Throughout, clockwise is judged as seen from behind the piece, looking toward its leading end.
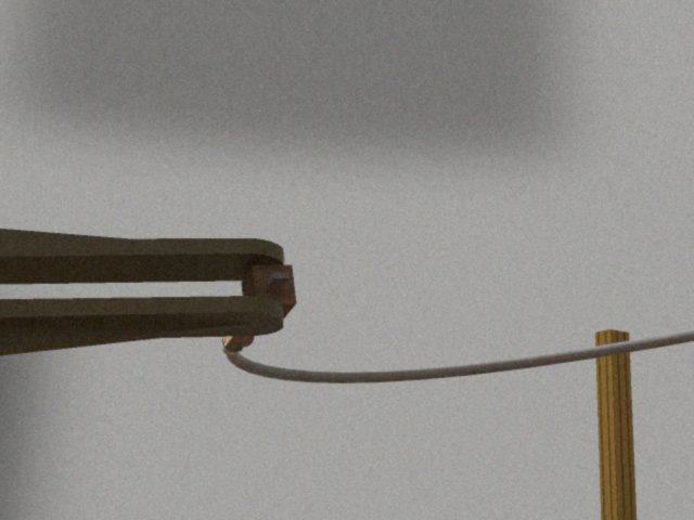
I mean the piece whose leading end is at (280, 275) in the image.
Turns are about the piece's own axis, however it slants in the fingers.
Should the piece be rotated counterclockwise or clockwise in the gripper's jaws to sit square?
counterclockwise
